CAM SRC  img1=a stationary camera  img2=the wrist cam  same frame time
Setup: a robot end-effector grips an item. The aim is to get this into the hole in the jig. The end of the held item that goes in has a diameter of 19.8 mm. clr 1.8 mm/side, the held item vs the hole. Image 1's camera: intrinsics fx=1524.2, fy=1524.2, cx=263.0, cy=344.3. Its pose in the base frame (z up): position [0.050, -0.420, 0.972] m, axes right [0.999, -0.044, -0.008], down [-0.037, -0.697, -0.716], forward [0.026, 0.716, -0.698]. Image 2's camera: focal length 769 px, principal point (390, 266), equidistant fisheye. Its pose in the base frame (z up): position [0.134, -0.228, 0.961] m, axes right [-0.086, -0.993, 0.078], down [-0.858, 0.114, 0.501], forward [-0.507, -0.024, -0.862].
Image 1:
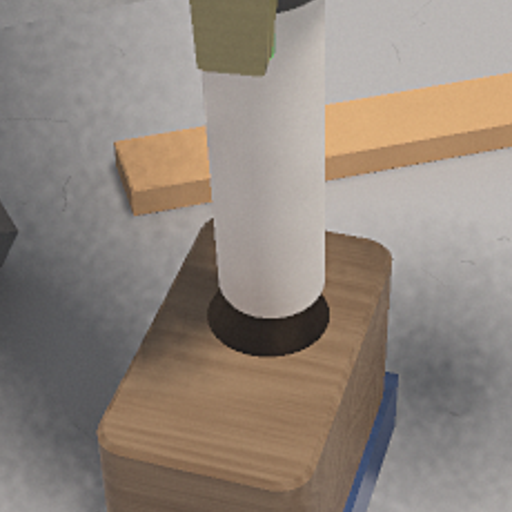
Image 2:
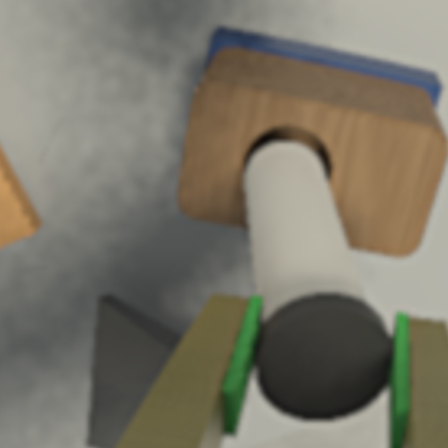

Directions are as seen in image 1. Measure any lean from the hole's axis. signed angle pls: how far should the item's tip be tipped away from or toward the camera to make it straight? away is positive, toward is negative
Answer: -7°
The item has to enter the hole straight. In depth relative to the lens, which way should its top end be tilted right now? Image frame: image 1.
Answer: Away from the lens
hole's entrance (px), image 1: (268, 314)
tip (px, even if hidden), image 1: (272, 280)
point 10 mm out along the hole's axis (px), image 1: (268, 274)
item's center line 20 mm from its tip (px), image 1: (269, 206)
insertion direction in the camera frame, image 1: [0.01, 0.72, 0.70]
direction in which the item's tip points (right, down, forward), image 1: [0.03, 0.62, 0.78]
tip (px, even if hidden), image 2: (283, 177)
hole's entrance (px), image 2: (287, 167)
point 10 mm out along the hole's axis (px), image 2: (285, 182)
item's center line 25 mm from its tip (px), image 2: (293, 222)
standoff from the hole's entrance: 8.0 mm
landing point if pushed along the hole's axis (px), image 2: (285, 165)
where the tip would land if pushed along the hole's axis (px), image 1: (272, 312)
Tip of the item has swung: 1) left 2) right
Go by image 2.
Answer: 1
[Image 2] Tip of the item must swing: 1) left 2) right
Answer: 2
